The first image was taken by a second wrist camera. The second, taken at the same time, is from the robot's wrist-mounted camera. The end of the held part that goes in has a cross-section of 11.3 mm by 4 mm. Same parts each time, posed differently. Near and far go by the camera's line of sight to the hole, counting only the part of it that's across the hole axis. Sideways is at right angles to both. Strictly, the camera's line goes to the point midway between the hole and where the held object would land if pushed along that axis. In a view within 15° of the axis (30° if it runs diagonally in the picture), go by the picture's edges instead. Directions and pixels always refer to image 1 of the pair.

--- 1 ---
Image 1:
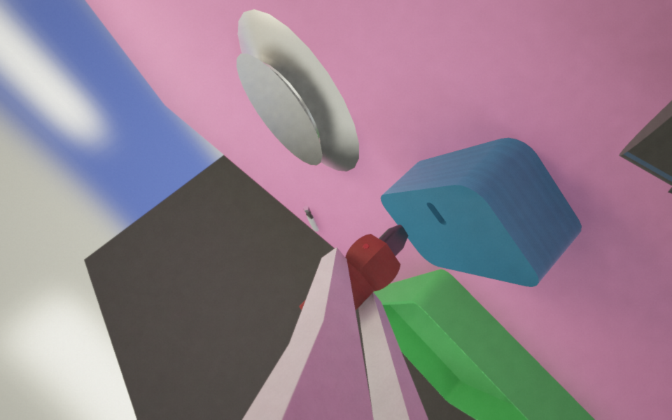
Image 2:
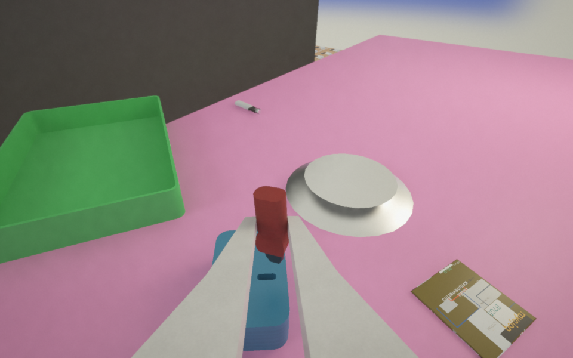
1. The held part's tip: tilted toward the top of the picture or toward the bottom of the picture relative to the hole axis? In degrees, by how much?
up, 1°

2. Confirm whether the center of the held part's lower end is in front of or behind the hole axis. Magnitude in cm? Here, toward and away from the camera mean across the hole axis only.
in front, 0.3 cm

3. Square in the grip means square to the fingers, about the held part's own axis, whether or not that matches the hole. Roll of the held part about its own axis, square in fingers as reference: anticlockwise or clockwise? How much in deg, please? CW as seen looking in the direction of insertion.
clockwise, 22°

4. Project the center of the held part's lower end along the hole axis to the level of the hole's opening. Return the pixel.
(430, 203)

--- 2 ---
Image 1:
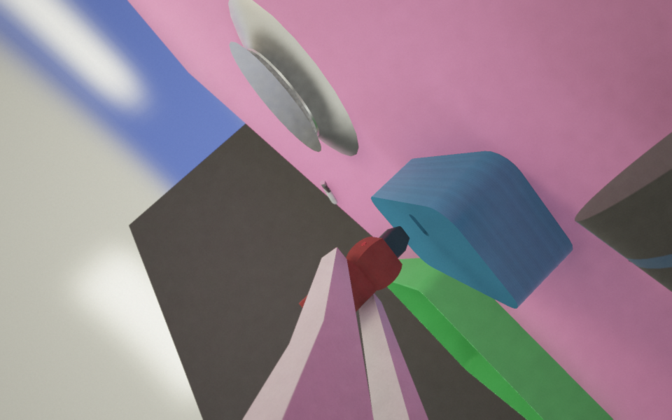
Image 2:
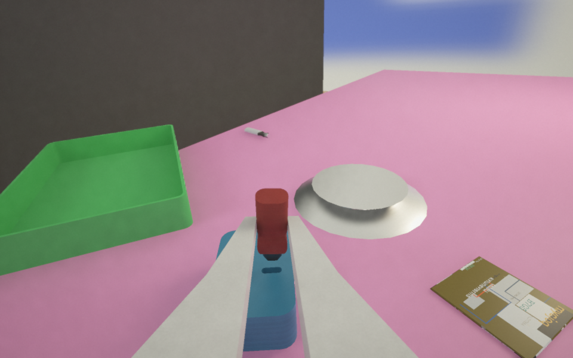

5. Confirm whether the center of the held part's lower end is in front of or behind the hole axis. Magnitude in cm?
behind, 0.3 cm

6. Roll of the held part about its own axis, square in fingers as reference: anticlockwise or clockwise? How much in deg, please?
0°

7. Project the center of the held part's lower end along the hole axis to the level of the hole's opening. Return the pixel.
(414, 222)

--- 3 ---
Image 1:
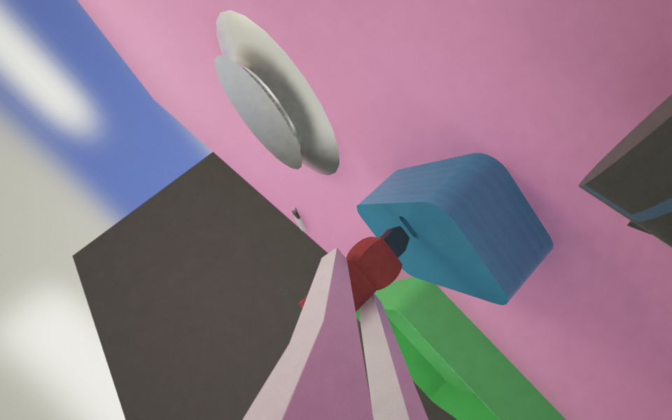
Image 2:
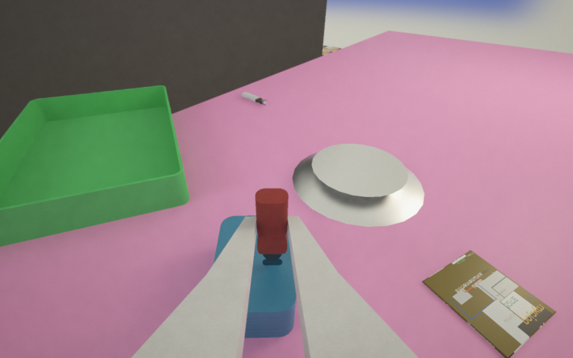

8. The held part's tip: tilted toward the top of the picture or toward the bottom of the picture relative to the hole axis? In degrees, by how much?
0°

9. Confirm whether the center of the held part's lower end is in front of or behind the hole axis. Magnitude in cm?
0.0 cm

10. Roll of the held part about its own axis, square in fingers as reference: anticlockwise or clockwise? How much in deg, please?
0°

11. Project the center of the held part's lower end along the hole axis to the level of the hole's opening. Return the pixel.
(409, 227)

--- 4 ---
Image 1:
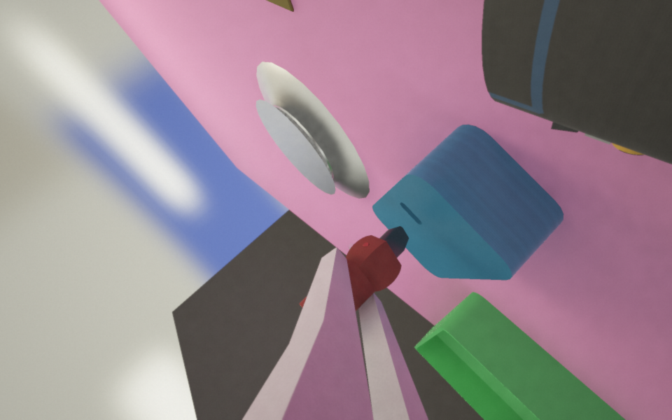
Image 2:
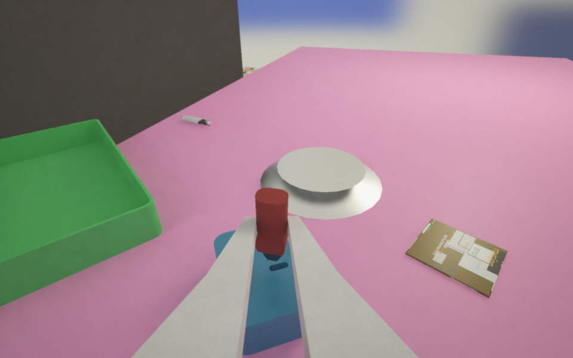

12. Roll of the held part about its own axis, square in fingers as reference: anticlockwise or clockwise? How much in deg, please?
clockwise, 13°

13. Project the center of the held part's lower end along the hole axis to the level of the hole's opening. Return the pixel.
(416, 220)

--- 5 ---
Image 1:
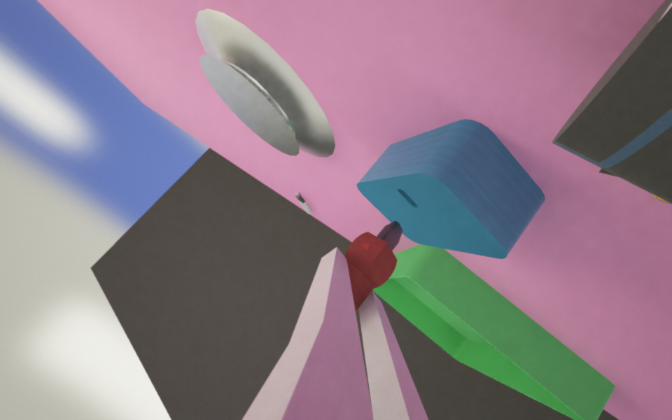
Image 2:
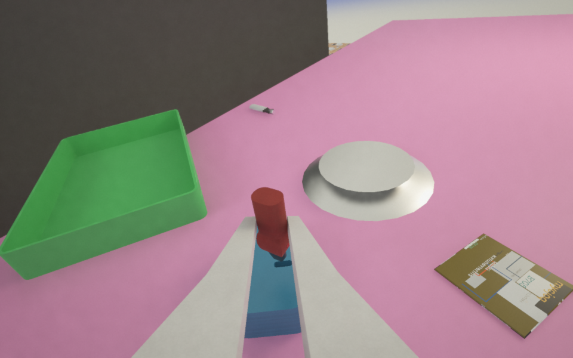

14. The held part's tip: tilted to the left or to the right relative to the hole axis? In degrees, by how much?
right, 1°

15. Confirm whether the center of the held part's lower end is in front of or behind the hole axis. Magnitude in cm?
in front, 0.6 cm

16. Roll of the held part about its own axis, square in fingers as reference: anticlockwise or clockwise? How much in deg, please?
clockwise, 32°

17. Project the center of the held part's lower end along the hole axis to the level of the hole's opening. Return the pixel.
(419, 200)

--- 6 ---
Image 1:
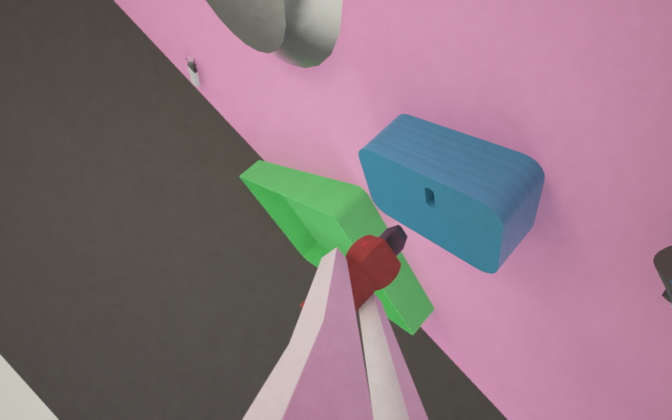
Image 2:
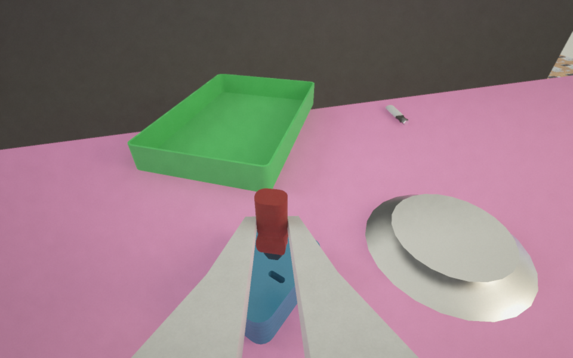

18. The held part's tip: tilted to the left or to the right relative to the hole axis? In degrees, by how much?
0°

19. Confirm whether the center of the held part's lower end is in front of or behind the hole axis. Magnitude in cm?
behind, 0.1 cm

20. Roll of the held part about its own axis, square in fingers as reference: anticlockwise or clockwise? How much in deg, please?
clockwise, 11°

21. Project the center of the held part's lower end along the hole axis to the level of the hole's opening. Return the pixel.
(431, 200)
